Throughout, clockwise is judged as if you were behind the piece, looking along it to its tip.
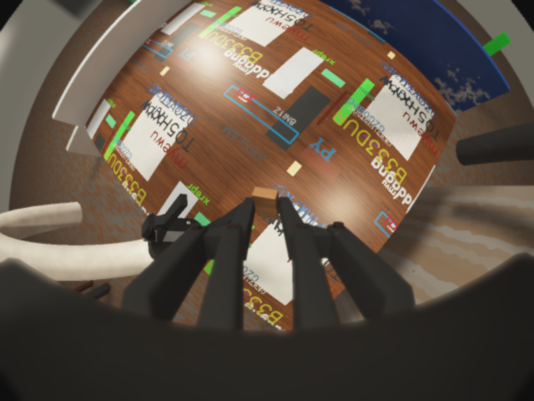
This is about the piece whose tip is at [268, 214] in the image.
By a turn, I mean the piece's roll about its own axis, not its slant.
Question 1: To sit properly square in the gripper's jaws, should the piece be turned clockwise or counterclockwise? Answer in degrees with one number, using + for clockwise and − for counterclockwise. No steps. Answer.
-16
